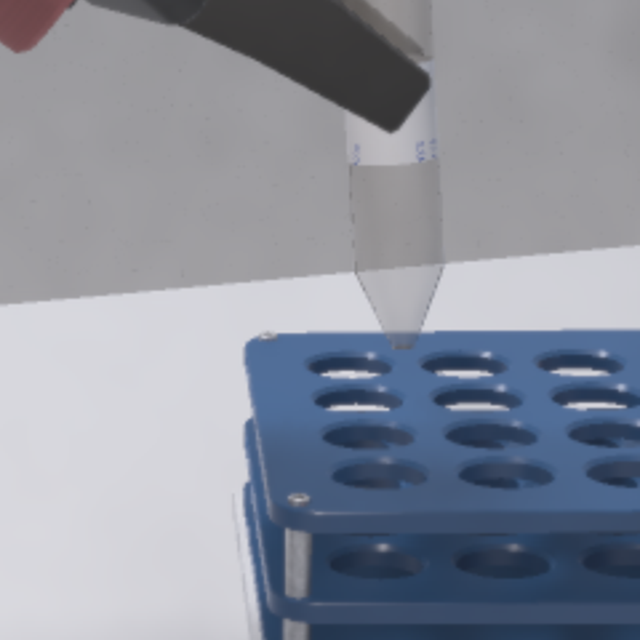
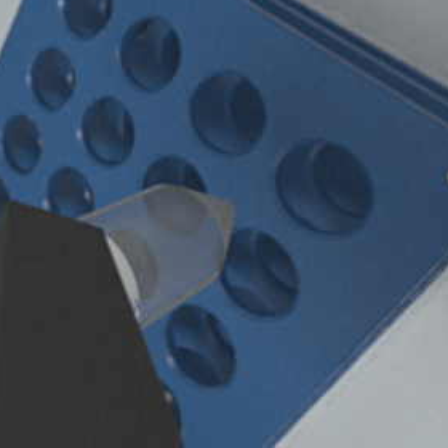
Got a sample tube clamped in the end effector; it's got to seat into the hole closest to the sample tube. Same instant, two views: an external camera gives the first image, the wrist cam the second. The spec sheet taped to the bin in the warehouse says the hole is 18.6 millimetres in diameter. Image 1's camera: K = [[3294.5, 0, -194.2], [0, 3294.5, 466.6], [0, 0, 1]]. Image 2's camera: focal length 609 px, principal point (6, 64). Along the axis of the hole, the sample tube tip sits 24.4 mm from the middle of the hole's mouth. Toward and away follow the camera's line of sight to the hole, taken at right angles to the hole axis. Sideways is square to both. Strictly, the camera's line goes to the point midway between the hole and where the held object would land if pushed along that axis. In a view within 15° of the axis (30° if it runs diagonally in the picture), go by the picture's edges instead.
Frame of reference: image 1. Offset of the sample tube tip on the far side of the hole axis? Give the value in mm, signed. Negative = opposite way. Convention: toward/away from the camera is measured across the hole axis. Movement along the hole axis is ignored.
6
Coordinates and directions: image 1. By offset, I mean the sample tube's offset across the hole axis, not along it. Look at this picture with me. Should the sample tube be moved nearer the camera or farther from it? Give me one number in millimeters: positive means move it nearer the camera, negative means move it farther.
+6 mm
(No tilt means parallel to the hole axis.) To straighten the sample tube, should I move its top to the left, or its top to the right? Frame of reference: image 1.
Top to the right
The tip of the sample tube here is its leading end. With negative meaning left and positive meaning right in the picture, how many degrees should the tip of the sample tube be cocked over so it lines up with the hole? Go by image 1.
-4°
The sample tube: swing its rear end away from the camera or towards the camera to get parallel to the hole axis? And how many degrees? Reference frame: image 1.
towards, 4 deg
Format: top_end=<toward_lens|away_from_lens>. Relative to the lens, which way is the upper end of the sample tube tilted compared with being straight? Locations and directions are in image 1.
top_end=away_from_lens
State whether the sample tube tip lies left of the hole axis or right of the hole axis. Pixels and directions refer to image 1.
right
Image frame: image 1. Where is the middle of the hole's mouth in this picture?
(379, 472)
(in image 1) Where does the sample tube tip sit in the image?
(403, 347)
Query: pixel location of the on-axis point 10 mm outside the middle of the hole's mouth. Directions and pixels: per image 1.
(380, 425)
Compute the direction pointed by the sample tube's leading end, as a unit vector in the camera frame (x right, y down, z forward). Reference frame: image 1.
[0.09, 0.97, 0.23]
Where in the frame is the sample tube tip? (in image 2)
(223, 210)
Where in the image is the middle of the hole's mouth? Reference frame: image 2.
(318, 188)
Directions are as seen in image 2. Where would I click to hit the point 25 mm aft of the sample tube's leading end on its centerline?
(142, 254)
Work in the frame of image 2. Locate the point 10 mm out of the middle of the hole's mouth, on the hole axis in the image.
(296, 196)
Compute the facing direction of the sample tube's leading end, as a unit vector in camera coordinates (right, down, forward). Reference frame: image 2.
[0.75, -0.11, 0.66]
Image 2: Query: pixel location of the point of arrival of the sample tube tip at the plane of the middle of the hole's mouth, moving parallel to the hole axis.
(284, 191)
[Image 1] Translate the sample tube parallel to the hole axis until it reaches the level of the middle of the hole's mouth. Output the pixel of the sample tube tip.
(400, 464)
